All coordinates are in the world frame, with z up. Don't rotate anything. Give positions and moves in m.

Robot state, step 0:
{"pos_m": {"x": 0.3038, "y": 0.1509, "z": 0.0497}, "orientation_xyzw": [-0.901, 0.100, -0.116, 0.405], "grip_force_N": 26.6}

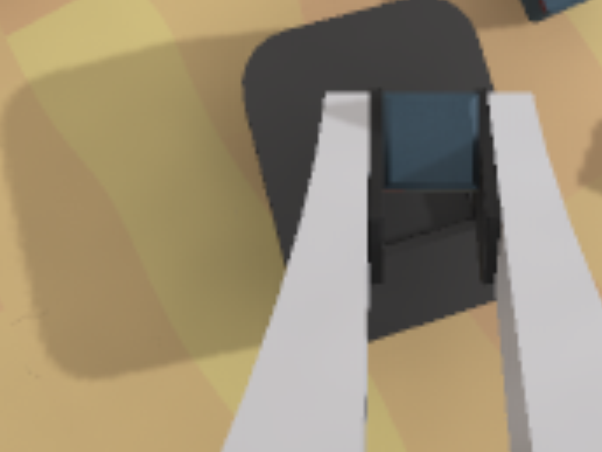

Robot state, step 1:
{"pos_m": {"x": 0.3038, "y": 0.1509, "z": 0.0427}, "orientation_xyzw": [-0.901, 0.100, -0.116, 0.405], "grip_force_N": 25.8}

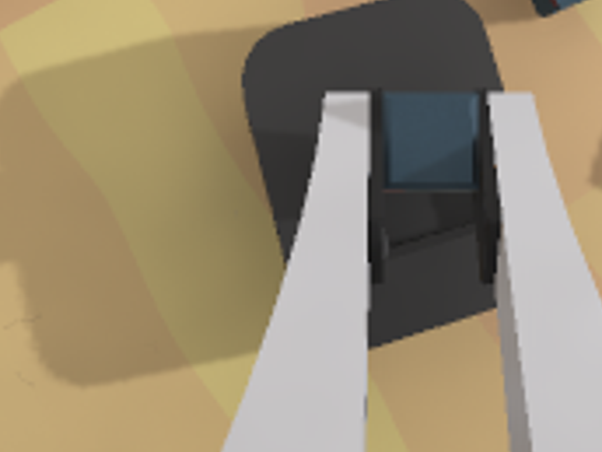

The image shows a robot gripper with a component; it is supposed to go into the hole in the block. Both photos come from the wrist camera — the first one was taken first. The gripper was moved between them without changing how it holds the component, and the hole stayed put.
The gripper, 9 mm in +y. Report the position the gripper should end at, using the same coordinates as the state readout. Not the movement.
{"x": 0.3038, "y": 0.1599, "z": 0.0427}
